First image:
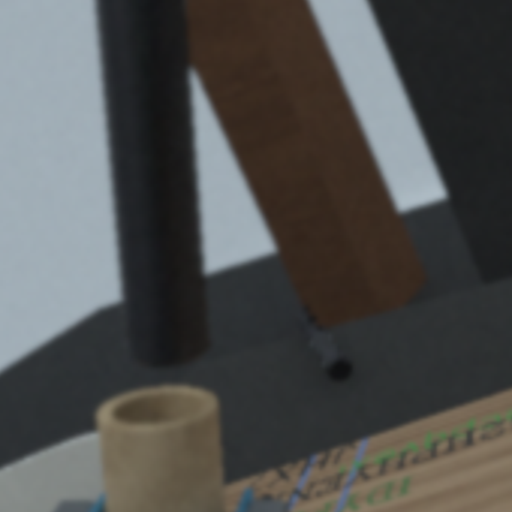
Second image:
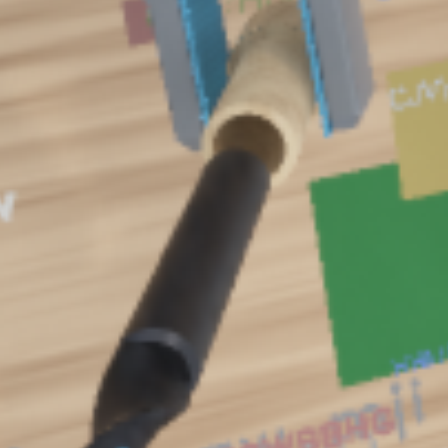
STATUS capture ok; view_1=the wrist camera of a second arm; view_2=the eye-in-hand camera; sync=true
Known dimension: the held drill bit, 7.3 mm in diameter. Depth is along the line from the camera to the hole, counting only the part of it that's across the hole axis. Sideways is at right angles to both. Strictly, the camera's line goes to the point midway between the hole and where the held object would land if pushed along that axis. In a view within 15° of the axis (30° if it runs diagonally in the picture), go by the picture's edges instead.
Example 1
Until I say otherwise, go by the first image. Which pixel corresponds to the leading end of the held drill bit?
(169, 356)
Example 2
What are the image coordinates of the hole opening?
(158, 407)
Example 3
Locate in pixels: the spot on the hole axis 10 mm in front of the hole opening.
(149, 300)
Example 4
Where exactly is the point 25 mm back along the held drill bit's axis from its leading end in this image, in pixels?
(146, 76)
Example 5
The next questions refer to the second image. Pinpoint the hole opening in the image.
(249, 148)
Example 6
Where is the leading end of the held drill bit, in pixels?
(237, 177)
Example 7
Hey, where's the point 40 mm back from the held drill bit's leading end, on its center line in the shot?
(153, 375)
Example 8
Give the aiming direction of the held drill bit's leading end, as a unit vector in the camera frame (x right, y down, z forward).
[0.03, -0.36, 0.93]
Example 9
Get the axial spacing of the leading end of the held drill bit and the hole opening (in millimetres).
4.3 mm
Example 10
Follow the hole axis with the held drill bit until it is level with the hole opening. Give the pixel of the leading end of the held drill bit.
(244, 161)
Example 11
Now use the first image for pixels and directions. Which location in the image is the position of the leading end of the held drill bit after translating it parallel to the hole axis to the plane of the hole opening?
(173, 401)
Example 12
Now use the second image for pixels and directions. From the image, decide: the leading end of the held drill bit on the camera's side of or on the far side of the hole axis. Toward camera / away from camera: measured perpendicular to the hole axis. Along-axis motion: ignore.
Far side
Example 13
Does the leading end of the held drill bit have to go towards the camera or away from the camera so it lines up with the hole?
Towards
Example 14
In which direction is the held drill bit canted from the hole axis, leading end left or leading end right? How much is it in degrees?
0 degrees
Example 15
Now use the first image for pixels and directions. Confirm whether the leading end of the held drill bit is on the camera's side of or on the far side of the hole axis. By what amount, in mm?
Far side, 1.1 mm
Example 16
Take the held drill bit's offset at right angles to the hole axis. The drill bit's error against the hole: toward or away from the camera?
Away
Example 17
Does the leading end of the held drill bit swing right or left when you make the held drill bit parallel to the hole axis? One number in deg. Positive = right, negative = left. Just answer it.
0
